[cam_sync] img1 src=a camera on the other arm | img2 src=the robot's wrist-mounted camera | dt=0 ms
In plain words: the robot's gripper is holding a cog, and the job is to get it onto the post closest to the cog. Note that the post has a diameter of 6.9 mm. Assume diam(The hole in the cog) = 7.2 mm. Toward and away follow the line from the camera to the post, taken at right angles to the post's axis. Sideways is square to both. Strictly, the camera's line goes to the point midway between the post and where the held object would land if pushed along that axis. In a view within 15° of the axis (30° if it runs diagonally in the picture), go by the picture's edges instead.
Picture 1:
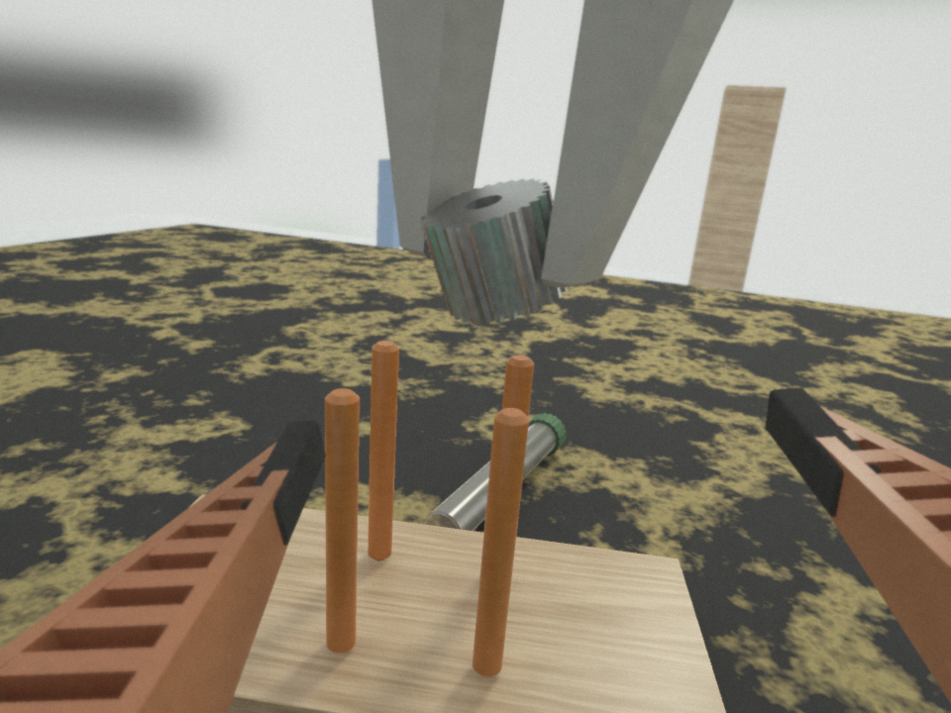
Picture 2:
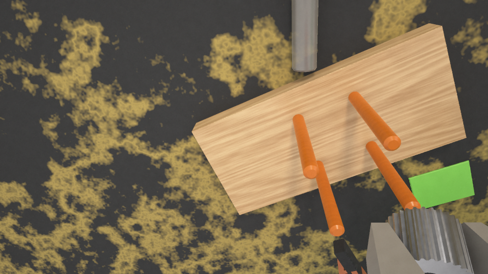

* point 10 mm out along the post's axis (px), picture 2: (424, 224)
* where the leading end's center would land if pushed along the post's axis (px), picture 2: (399, 193)
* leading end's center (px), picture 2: (421, 227)
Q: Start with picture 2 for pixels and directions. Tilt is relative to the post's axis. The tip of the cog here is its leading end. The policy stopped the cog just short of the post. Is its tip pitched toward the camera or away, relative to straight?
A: Its tip is pitched toward the camera.
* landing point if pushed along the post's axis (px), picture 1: (499, 391)
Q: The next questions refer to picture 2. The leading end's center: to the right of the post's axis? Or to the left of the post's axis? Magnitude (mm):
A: left, 1.3 mm
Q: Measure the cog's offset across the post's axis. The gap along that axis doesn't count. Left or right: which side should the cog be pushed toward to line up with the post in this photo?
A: right
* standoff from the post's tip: 21.2 mm
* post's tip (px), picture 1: (512, 412)
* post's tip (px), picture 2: (413, 209)
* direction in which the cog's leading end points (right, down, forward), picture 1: [0.27, 0.84, 0.47]
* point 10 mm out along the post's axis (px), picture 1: (517, 364)
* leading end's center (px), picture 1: (508, 293)
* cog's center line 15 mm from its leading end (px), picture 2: (427, 265)
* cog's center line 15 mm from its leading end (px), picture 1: (489, 223)
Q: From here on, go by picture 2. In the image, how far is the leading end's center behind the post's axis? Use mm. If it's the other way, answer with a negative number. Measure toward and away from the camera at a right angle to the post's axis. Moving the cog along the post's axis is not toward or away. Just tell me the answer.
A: -10.8
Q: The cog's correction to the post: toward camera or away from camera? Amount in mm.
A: Away from camera, 10.8 mm.
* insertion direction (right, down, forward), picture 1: [-0.07, 0.95, 0.32]
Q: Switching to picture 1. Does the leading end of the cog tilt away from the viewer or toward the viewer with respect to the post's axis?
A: away
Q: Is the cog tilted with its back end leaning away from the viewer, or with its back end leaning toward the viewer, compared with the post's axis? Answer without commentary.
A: toward
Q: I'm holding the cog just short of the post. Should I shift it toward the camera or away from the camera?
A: I should shift it toward the camera.
